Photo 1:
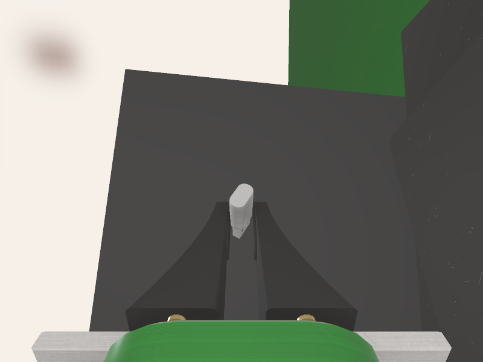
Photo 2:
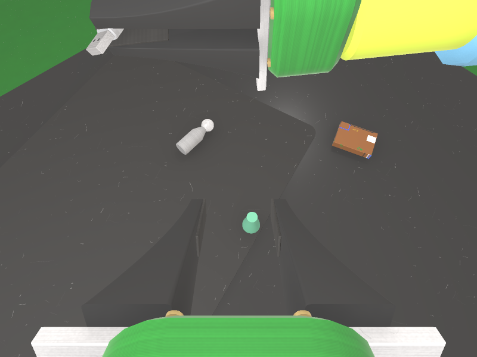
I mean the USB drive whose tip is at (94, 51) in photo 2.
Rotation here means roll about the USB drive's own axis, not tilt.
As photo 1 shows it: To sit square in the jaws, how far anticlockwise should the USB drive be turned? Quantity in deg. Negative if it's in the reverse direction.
31
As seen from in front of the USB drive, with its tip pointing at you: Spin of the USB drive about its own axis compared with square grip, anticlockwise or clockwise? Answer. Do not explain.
anticlockwise
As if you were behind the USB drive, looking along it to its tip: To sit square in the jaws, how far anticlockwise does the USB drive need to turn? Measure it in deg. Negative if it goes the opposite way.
31
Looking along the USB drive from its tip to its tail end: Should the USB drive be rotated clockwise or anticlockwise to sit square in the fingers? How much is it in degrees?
31 deg clockwise
